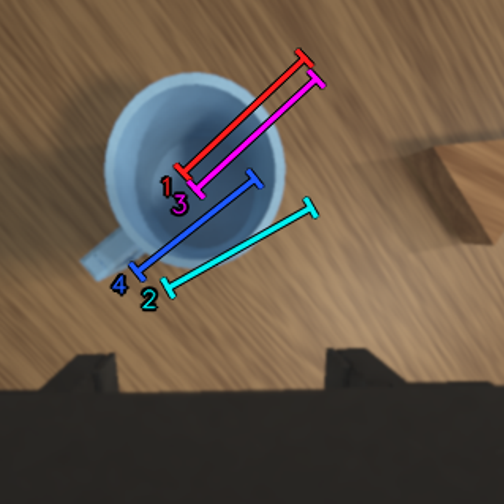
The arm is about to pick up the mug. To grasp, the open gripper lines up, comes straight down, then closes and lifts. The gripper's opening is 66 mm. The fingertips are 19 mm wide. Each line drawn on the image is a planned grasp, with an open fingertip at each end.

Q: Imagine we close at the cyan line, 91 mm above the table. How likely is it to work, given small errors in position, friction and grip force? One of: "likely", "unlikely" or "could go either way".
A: unlikely
